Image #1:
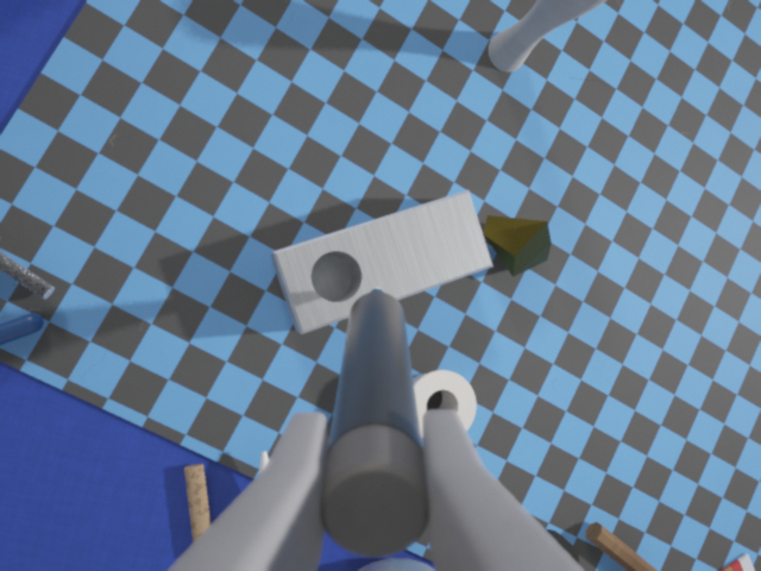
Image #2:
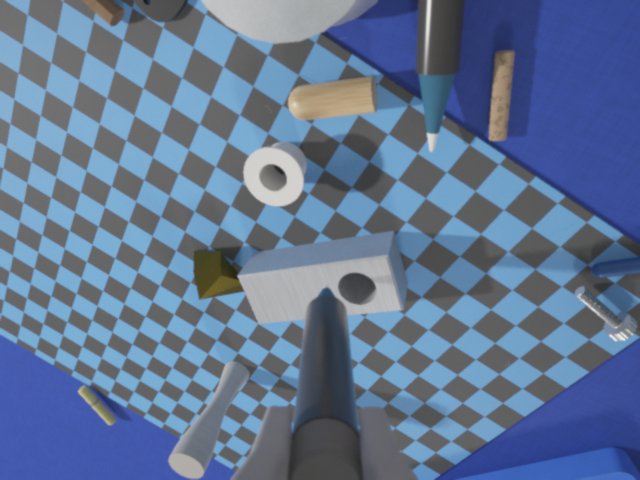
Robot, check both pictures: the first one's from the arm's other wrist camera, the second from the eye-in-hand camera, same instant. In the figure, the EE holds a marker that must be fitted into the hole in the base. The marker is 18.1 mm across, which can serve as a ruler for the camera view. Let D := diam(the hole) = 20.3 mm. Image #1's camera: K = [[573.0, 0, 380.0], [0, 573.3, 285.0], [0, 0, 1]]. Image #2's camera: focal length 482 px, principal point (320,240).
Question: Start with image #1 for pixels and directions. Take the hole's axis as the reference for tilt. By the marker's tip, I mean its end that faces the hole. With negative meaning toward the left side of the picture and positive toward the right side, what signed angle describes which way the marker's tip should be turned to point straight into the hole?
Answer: -12°
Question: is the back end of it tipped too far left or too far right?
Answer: left
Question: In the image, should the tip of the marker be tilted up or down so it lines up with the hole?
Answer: down
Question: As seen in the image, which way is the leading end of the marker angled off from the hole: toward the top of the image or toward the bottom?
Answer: top
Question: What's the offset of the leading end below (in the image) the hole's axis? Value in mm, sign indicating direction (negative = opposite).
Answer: 4.9
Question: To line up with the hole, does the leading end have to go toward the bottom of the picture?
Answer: no
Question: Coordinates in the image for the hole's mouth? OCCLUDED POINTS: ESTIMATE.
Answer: (336,276)
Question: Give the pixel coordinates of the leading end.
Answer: (377,288)
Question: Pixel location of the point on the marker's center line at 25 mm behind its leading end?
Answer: (376,308)
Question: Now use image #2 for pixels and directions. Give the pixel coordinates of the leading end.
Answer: (326,286)
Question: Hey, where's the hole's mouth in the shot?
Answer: (357,288)
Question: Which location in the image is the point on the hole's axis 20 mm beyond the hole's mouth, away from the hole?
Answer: (349,312)
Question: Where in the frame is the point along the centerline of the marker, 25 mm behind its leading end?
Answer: (326,305)
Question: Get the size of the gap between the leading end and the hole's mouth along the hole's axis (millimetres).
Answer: 8.5 mm
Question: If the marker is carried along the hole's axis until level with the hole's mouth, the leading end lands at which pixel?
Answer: (330,276)
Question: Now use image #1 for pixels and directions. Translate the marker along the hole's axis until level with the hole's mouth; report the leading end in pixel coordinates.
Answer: (372,289)
